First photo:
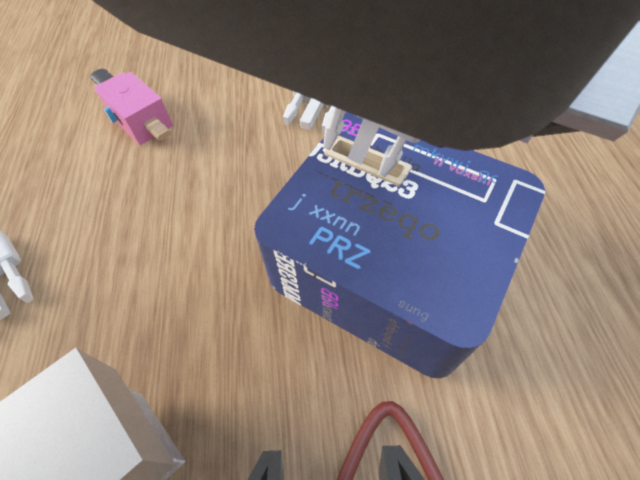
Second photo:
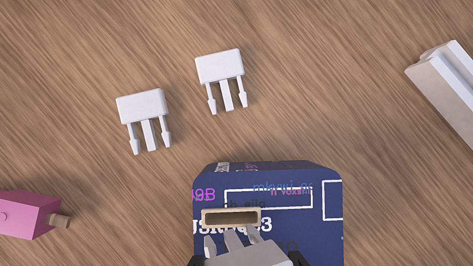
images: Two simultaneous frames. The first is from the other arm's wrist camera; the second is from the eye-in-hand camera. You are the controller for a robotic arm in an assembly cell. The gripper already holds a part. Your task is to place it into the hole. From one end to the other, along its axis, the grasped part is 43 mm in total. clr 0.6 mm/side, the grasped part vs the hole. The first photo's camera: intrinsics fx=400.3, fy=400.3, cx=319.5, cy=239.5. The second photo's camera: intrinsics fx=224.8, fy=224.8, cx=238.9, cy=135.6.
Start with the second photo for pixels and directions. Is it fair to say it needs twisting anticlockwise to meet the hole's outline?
No
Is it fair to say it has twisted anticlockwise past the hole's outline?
Yes
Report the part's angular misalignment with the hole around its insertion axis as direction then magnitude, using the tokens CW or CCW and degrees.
CCW 8
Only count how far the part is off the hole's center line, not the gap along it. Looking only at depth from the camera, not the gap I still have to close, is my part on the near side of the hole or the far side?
It's on the far side.
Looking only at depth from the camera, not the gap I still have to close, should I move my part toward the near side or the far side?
Toward the near side.
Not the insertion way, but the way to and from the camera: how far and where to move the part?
6.8 mm closer to the camera
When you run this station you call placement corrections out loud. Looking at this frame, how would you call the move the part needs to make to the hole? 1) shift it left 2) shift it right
2
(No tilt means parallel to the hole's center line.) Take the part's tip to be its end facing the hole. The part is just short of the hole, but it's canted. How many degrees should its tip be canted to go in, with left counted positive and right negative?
-14°
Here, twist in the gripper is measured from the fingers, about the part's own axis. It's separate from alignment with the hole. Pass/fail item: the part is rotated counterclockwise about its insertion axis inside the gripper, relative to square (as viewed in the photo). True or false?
True
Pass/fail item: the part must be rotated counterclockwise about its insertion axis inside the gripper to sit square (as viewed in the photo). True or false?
False
